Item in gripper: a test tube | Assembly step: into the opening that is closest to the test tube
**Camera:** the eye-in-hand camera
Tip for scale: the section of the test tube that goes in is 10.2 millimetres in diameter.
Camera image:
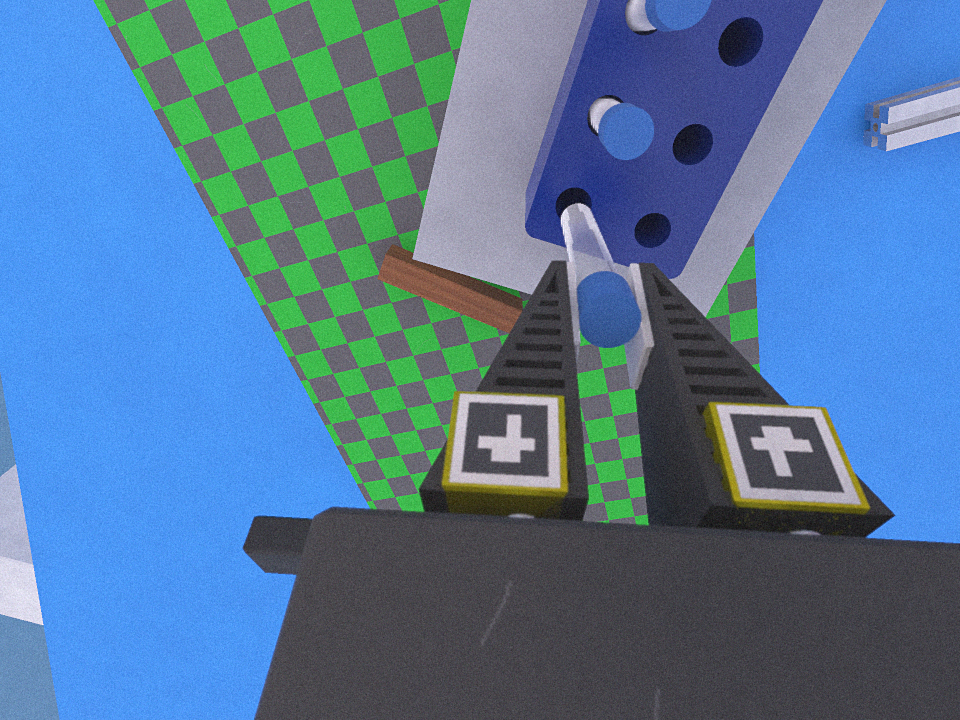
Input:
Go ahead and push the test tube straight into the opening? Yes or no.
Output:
Yes. It's lined up and straight, so guide it straight in.
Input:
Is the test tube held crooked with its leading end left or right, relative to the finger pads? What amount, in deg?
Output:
left, 1 degree
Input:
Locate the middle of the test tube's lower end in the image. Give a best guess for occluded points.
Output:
[576, 218]
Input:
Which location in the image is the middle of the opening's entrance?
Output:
[573, 205]
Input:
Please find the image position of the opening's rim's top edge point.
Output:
[575, 187]
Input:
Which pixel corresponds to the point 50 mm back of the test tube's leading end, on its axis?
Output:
[595, 277]
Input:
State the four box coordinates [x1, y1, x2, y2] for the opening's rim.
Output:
[555, 187, 591, 223]
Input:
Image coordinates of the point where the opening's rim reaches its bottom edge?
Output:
[571, 223]
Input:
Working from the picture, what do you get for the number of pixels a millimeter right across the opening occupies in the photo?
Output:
2.9
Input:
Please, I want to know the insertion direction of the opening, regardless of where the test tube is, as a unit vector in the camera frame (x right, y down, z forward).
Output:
[0.08, -0.51, 0.86]
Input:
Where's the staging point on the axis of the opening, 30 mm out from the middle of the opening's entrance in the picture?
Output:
[581, 231]
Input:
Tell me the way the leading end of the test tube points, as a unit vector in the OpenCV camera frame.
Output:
[0.07, -0.51, 0.86]
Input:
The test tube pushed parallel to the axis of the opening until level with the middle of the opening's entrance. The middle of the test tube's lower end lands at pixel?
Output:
[573, 206]
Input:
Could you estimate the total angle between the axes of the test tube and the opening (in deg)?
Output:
1 degree
